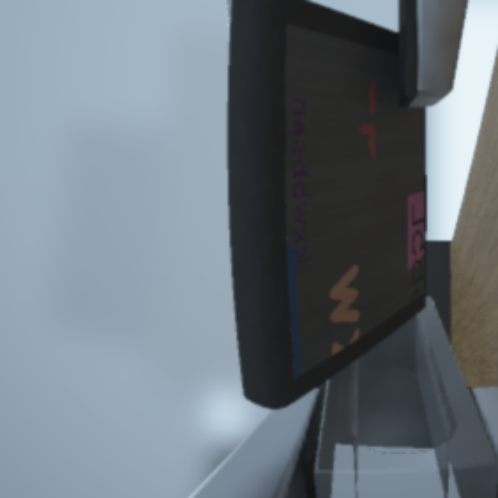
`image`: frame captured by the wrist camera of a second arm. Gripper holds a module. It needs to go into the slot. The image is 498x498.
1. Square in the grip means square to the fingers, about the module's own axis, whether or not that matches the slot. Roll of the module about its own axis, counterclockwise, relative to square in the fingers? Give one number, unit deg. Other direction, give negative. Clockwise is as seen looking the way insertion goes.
-31
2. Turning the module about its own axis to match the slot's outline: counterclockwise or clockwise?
Counterclockwise
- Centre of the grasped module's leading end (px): x=352, y=346
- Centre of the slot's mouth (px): x=393, y=357
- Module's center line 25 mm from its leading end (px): x=349, y=226
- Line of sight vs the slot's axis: 63 degrees
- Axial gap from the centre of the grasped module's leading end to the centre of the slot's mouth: 2.6 mm
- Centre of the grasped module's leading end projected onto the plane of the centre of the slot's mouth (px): x=352, y=357
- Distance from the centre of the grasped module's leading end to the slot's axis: 8.0 mm
